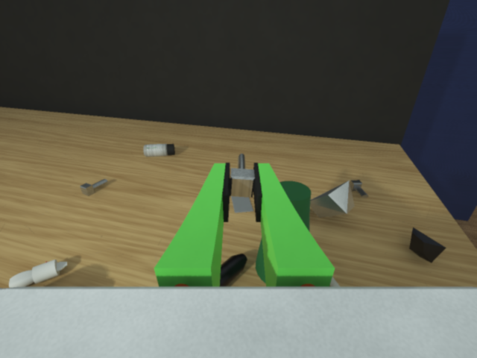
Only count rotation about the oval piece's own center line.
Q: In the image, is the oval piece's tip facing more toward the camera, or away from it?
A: away

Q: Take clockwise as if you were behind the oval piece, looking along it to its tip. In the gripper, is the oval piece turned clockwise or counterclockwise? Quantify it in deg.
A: clockwise, 5°
